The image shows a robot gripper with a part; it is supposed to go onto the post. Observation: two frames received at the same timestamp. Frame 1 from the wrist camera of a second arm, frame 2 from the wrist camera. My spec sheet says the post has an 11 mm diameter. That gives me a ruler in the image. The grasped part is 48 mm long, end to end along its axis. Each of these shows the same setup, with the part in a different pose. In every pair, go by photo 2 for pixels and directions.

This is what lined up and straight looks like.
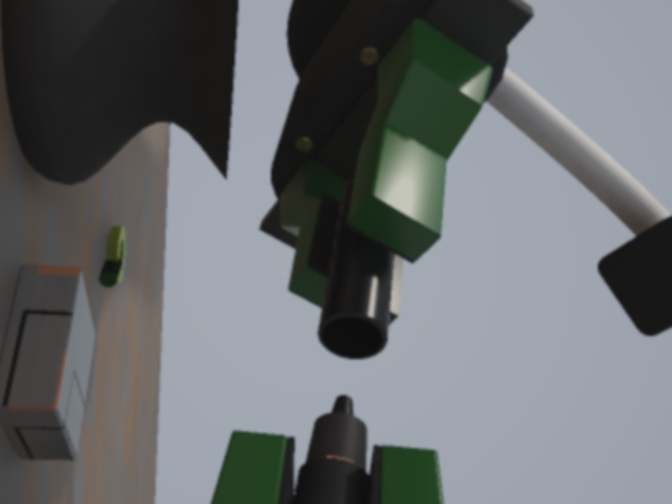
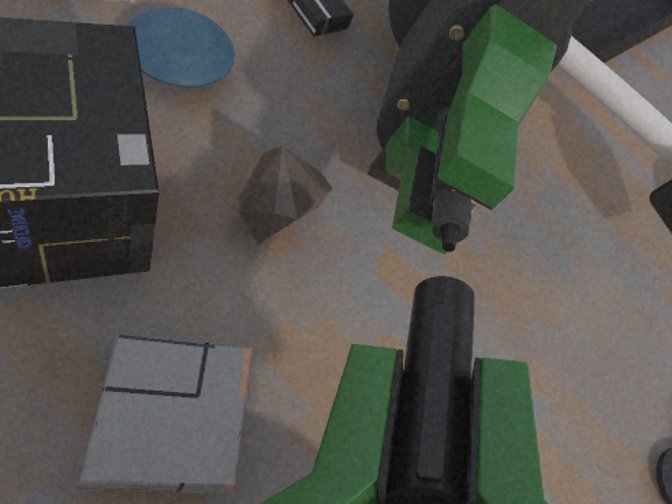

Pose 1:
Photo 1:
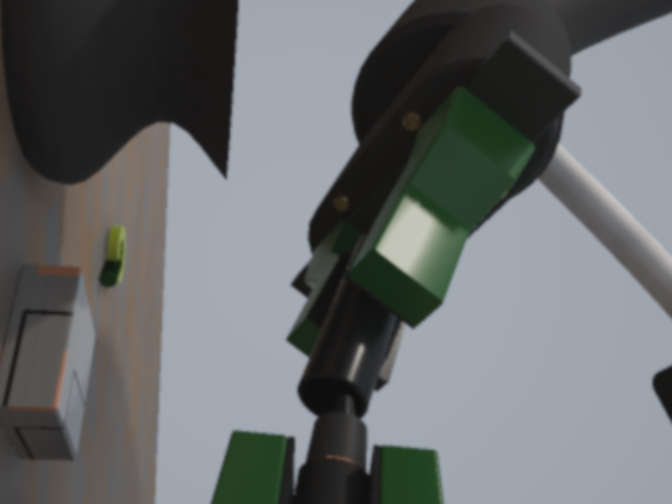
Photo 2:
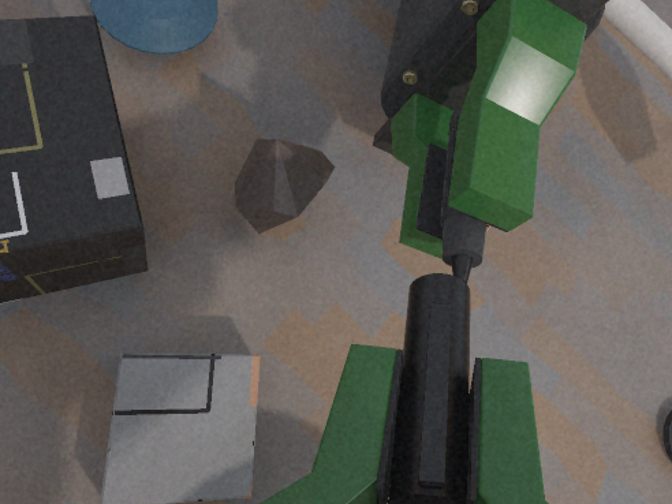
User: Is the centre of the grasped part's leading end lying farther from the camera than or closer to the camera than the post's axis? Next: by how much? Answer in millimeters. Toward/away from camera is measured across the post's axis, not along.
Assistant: farther, 0.1 mm
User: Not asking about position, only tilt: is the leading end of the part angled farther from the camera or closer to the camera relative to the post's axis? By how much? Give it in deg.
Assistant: farther, 9.4 deg
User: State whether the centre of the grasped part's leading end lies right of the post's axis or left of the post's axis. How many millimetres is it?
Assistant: left, 4.7 mm

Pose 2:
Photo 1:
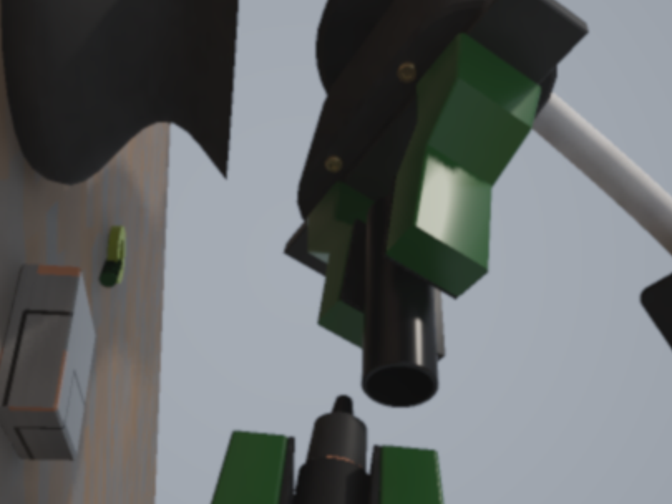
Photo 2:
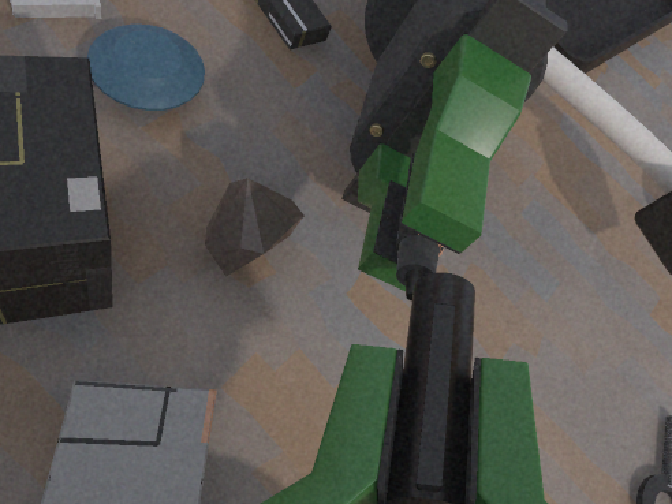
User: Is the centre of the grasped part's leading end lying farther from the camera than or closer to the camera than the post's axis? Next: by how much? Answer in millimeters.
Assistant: closer, 7.4 mm
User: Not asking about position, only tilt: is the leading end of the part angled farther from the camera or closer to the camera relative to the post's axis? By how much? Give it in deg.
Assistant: closer, 4.1 deg
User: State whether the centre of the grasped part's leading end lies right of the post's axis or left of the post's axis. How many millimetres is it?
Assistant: right, 7.5 mm

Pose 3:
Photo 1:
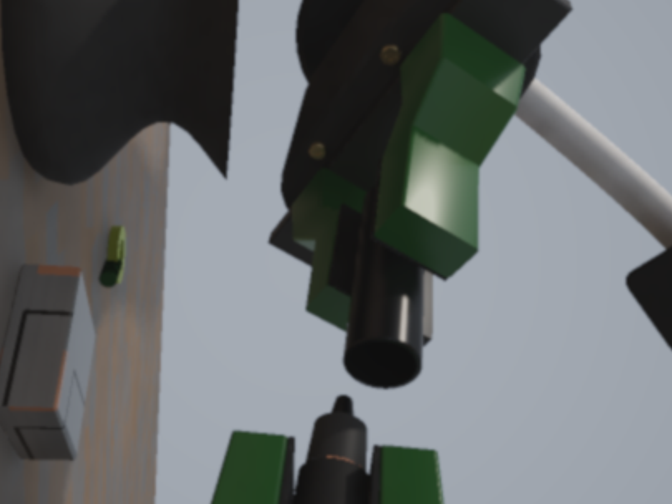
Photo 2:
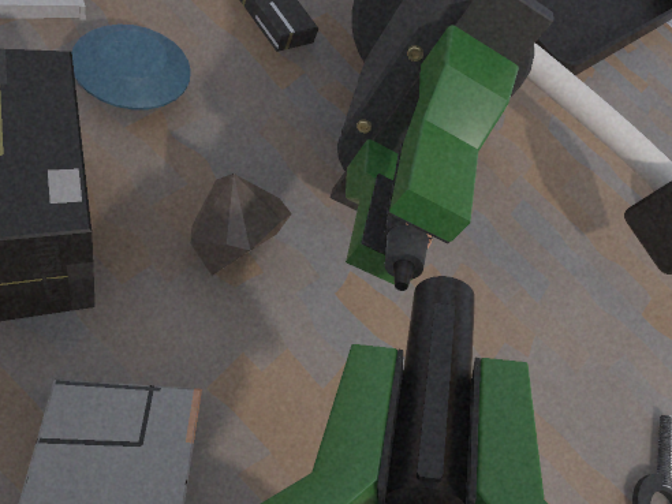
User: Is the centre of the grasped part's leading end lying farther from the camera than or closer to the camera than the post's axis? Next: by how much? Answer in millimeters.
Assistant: closer, 1.5 mm
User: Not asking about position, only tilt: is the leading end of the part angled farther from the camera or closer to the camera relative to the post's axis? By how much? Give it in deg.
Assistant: 0.0 deg
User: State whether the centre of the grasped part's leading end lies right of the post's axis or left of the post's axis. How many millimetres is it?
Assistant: right, 10.6 mm

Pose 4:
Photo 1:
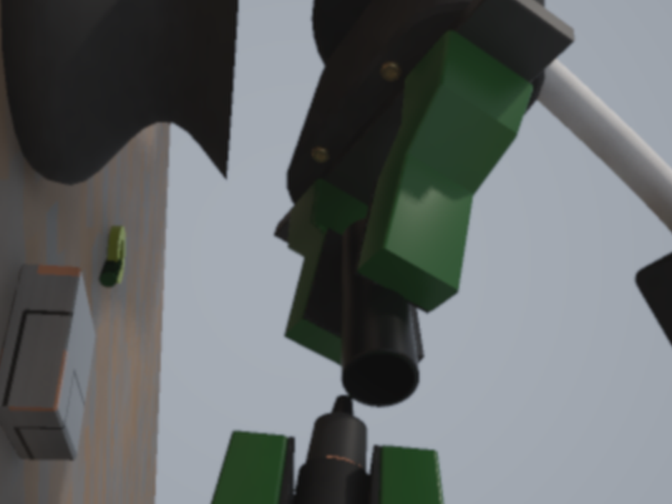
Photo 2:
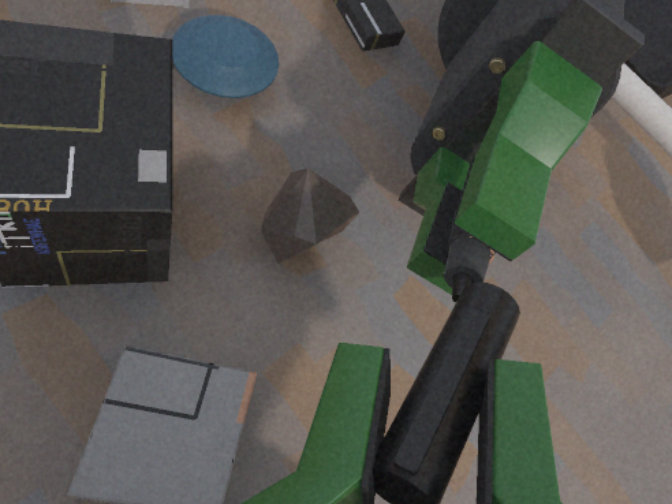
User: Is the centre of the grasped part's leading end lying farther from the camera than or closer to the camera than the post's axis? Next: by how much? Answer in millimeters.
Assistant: closer, 3.1 mm
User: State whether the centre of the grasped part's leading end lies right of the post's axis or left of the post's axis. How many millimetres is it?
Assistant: right, 7.7 mm
